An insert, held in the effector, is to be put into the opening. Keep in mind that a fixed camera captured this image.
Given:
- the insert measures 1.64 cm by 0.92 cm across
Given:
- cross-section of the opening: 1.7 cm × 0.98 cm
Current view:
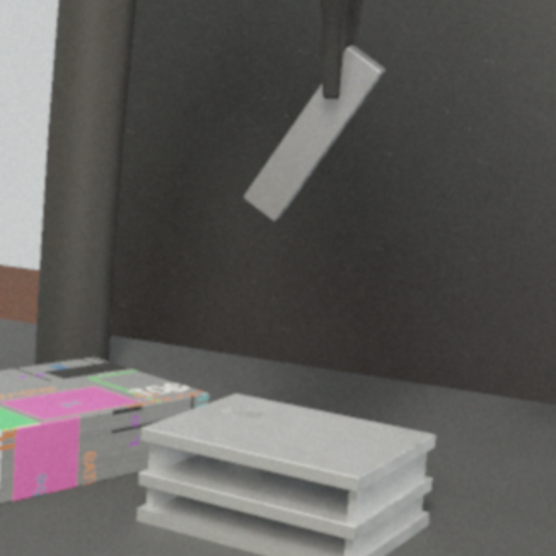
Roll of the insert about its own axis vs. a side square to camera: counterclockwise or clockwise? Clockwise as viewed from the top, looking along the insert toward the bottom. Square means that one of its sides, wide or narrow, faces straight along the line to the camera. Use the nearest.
Clockwise

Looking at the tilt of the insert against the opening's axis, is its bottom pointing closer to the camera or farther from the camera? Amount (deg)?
Farther, 18 deg

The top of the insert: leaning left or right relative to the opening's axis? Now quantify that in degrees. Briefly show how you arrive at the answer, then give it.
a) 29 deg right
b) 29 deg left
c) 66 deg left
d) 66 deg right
Bottom at (261, 207)
50 mm back along its center line: (328, 112)
If it were straight, that would be at (269, 87)
The difference has a component of 59.7 px right
At about 2.45 px/mm, that's 59.7 / 2.45 = 24.4 mm
Its top leans asin(24.4 / 50) = 29° that way, so its bottom points left
So: a

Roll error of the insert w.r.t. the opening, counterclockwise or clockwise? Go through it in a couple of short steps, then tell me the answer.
Across its bottom, its midline runs from (247, 196) to (276, 218)
Matched to the opening, that would run from (249, 195) to (274, 219)
So it's rolled about 14° counterclockwise
So: Counterclockwise

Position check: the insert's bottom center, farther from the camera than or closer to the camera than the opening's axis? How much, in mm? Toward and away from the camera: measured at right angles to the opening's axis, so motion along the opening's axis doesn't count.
Can't tell exactly from this view: probably between 10.0 mm closer and 2.0 mm farther. A closer look or another angle would help.

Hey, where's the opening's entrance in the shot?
(242, 412)

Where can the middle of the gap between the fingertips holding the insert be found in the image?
(335, 98)

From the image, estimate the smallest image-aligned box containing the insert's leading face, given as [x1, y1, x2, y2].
[244, 194, 279, 220]

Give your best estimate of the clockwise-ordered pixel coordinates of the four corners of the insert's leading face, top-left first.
(244, 198), (250, 194), (279, 216), (273, 220)

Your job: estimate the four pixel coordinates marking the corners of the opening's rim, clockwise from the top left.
(220, 411), (231, 406), (265, 413), (254, 418)

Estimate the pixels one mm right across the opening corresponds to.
2.3

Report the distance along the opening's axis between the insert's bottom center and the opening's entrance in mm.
89.0 mm

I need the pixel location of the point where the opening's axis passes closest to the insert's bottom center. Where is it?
(255, 206)

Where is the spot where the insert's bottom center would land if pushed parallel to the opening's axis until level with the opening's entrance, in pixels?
(248, 413)
